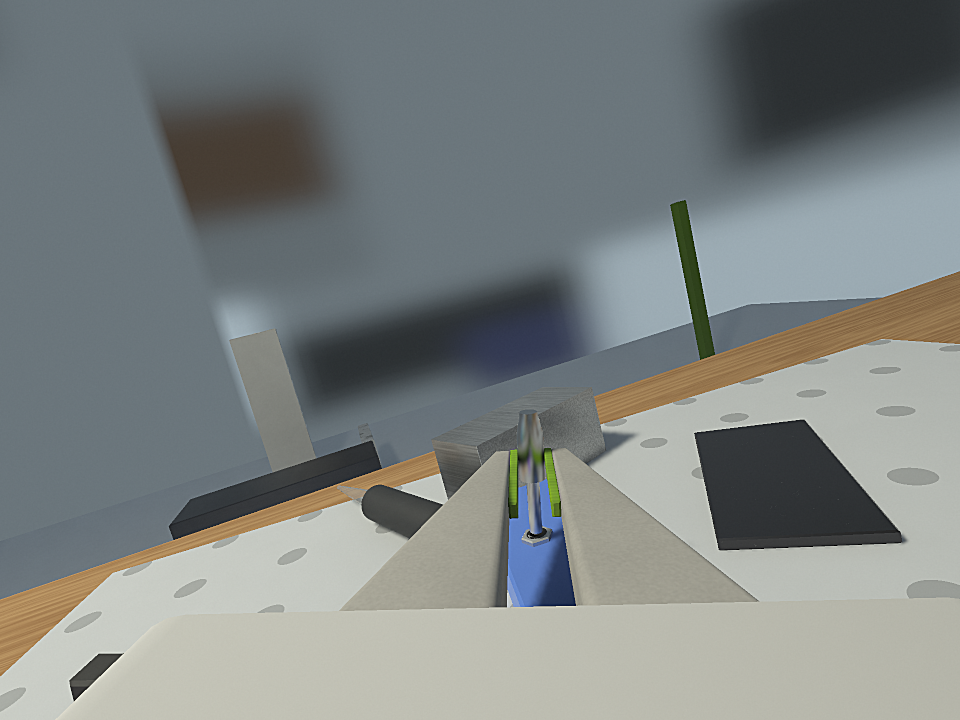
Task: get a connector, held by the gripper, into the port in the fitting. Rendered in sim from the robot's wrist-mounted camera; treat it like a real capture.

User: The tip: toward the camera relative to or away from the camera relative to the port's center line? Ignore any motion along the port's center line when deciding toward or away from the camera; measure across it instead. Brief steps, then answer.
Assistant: Tip at (536, 532), port at (536, 533)
Gap along the axis ≈ 1.7 mm
Pushed straight in, it lands at (537, 537)
Its miss has a component of 4.1 px toward the camera
Scale that way ≈ 1.61 px/mm
Offset = 4.1 / 1.61 = 2.5 mm
Answer: toward

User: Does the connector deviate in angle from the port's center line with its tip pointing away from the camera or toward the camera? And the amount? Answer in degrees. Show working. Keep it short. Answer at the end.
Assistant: If it were straight, the connector would be seen about 62° from end-on
It's seen about 61° from end-on
Its rear end leans 62 - 61 = 1° toward the camera, so its tip points away from the camera
Answer: away, 1°

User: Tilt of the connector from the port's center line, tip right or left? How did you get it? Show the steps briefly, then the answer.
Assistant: Tip at (536, 532)
30 mm back along its center line: (530, 440)
If it were straight, that would be at (513, 442)
The difference has a component of 16.7 px right
At about 3.31 px/mm, that's 16.7 / 3.31 = 5.0 mm
Its rear end leans asin(5.0 / 30) = 10° that way, so its tip points left
Answer: left

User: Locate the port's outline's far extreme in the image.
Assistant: (535, 530)

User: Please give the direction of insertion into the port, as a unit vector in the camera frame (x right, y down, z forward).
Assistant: [0.25, 0.96, 0.14]

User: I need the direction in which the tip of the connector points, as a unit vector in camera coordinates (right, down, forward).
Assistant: [0.08, 0.98, 0.17]

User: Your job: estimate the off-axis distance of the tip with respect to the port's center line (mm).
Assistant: 2.5 mm

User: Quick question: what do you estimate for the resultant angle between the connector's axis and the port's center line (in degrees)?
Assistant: 10°
